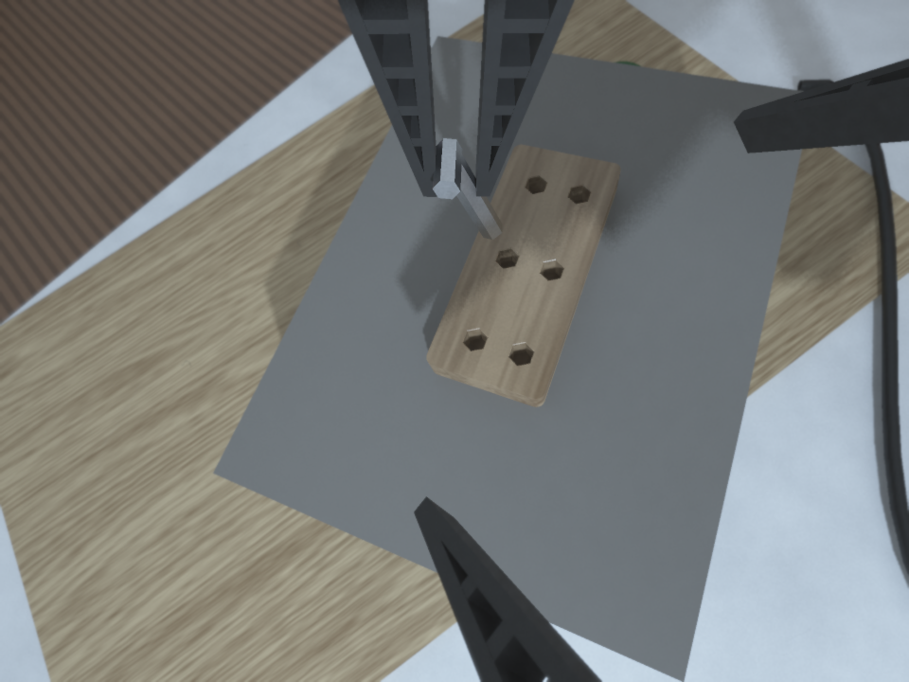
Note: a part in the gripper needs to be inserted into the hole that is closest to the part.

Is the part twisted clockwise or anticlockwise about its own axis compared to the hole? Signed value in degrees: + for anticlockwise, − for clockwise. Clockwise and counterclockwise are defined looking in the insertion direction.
21

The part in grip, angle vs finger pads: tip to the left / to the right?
Right

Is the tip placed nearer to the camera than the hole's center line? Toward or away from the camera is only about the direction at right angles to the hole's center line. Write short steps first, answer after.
Tip at (493, 231), hole at (507, 258)
Gap along the axis ≈ 13.5 mm
Pushed straight in, it lands at (496, 255)
Its miss has a component of 4.6 px further from the camera
Scale that way ≈ 2.77 px/mm
Offset = 4.6 / 2.77 = 1.7 mm
So: No

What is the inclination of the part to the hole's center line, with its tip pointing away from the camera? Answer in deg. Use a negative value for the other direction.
-8

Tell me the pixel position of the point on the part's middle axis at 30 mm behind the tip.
(448, 158)

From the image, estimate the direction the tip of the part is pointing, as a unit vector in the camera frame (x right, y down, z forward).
[0.42, 0.44, 0.79]

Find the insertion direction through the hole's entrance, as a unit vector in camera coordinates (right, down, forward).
[0.15, 0.36, 0.92]

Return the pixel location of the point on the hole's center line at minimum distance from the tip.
(504, 234)
